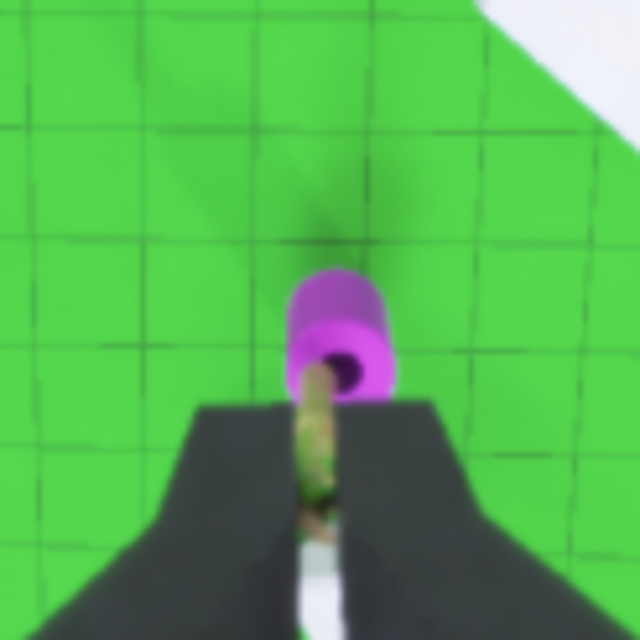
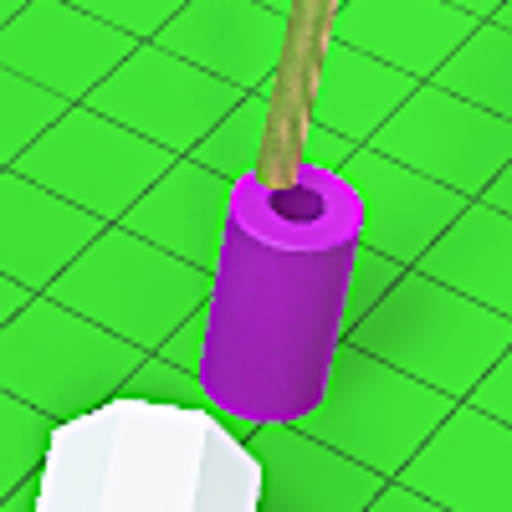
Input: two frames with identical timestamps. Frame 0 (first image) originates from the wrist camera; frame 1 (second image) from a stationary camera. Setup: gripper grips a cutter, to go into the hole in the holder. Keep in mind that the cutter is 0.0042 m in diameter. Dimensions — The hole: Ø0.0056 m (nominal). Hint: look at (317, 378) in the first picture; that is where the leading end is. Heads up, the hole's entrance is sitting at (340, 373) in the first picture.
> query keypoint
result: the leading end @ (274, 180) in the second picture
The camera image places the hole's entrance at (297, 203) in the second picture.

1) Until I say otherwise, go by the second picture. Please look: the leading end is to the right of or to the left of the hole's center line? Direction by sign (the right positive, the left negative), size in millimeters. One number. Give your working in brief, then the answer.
Leading end at (274, 180), hole at (297, 203)
Gap along the axis ≈ 1.6 mm
Pushed straight in, it lands at (272, 192)
Its miss has a component of 27.0 px to the left
Scale that way ≈ 10.39 px/mm
Offset = 27.0 / 10.39 = 2.6 mm
Final answer: -2.6
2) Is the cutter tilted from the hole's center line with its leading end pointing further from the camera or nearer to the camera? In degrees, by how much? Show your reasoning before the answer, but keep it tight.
If it were straight, the cutter would be seen about 50° from end-on
It's seen about 55° from end-on
Its rear end leans 55 - 50 = 5° further from the camera, so its leading end points nearer to the camera
Final answer: Nearer, 5°
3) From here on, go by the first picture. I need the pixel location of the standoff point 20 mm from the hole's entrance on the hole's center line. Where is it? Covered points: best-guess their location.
(344, 428)
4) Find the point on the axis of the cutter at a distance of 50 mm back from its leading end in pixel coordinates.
(316, 491)
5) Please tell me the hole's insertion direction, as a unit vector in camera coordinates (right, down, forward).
[0.05, -0.32, 0.95]
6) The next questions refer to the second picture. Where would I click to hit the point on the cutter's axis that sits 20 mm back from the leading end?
(313, 7)
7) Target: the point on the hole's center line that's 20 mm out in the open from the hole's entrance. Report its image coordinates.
(330, 42)
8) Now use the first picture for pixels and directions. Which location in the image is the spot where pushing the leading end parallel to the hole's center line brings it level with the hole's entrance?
(316, 374)
